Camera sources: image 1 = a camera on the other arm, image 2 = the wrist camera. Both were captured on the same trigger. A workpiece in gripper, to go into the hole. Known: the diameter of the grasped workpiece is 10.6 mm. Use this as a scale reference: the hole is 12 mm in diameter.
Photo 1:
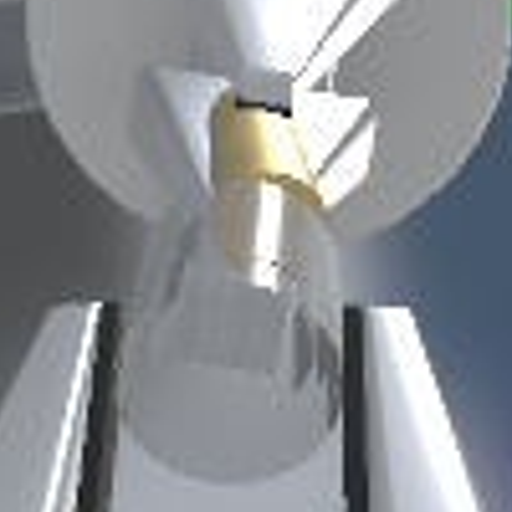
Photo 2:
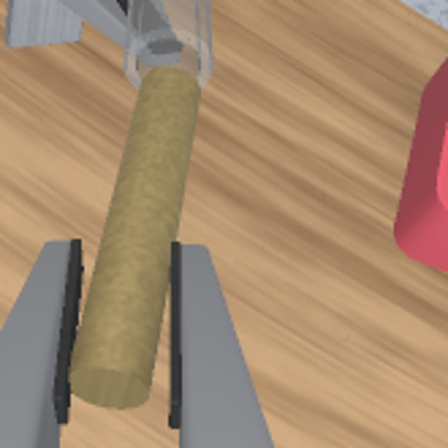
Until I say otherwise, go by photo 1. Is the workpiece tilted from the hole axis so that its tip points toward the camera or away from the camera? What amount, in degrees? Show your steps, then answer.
Tip at (271,228)
50 mm back along its center line: (252,135)
If it were straight, that would be at (280,88)
The difference has a component of 48.2 px away from the camera
At about 7.93 px/mm, that's 48.2 / 7.93 = 6.1 mm
Its rear end leans asin(6.1 / 50) = 7° that way, so its tip points toward the camera
=> toward, 7°
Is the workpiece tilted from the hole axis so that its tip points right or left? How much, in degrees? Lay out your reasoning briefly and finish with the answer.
Tip at (271,228)
50 mm back along its center line: (252,135)
If it were straight, that would be at (280,88)
The difference has a component of 24.2 px left
At about 8.33 px/mm, that's 24.2 / 8.33 = 2.9 mm
Its rear end leans asin(2.9 / 50) = 3° that way, so its tip points right
=> right, 3°
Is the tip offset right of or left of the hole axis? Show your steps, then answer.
Tip at (271,228), hole at (241,269)
Gap along the axis ≈ 10.3 mm
Pushed straight in, it lands at (269,268)
Its miss has a component of 28.1 px right
Scale that way ≈ 11.84 px/mm
Offset = 28.1 / 11.84 = 2.4 mm
=> right
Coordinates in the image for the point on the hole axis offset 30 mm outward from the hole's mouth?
(252,164)
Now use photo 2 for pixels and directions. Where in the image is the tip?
(170,90)
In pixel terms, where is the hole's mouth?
(168,65)
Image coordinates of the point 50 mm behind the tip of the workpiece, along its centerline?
(119,332)
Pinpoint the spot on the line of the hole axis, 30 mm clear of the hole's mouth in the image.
(166,179)
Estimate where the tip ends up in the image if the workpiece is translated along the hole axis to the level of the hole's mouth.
(171,55)
